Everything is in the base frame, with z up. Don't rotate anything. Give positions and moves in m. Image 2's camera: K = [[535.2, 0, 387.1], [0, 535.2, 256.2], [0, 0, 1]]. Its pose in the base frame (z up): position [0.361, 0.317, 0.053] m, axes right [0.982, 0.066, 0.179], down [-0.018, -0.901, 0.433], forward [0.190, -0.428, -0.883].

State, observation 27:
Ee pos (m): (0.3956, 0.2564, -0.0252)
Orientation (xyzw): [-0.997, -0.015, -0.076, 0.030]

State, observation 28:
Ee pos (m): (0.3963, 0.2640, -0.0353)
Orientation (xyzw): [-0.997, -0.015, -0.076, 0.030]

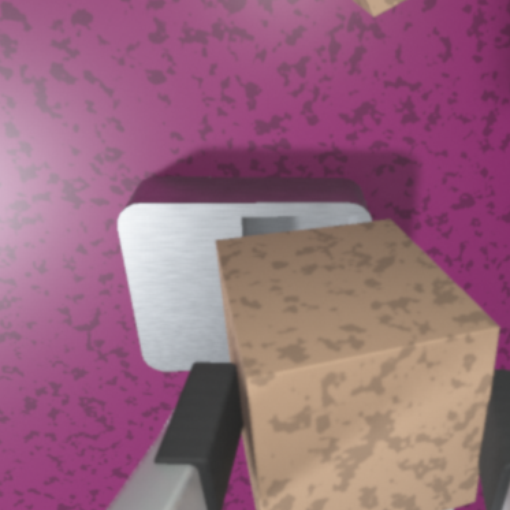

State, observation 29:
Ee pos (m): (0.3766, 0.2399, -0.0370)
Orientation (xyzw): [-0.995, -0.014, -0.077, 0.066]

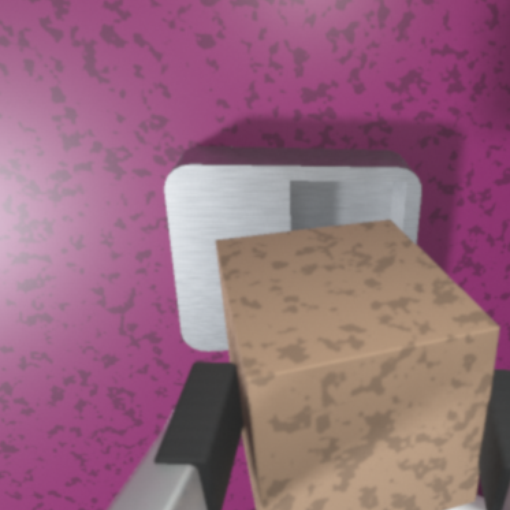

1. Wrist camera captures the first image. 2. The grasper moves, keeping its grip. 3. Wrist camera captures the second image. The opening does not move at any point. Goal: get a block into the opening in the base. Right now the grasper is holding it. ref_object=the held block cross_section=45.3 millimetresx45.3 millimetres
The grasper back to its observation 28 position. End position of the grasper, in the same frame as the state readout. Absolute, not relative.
(0.3963, 0.2640, -0.0353)

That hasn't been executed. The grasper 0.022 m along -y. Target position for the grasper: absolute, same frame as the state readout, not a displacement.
(0.3766, 0.2179, -0.0370)

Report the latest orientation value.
[-0.995, -0.014, -0.077, 0.066]
